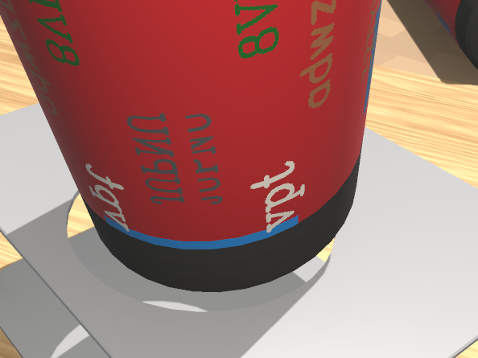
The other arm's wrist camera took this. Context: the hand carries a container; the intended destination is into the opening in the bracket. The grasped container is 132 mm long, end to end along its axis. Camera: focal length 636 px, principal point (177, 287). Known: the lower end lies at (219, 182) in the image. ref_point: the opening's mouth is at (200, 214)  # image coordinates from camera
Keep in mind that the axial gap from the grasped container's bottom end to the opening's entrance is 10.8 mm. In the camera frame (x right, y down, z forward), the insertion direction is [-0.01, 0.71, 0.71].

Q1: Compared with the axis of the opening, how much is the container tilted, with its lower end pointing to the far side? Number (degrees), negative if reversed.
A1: 15
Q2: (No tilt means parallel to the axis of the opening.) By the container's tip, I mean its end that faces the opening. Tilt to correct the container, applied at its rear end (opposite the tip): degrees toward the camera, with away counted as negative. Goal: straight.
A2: -15°
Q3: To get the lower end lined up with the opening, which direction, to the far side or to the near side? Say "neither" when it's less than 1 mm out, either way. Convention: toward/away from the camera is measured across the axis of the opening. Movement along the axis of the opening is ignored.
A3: Far side
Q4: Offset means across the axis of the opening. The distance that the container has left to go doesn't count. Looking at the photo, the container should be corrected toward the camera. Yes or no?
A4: No
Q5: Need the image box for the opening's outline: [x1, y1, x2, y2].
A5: [67, 142, 334, 311]
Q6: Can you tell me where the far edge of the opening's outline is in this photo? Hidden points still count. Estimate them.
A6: (205, 142)
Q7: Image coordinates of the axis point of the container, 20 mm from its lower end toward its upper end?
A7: (210, 120)
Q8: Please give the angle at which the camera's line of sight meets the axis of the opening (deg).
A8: 52
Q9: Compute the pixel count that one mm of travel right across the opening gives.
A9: 4.0
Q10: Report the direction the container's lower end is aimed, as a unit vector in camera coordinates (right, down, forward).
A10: [0.15, 0.51, 0.85]
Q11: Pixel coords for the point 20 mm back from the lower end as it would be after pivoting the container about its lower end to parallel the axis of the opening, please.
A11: (224, 105)
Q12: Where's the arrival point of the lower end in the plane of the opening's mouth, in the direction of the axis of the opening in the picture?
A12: (217, 218)
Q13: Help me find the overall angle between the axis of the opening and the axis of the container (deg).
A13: 17
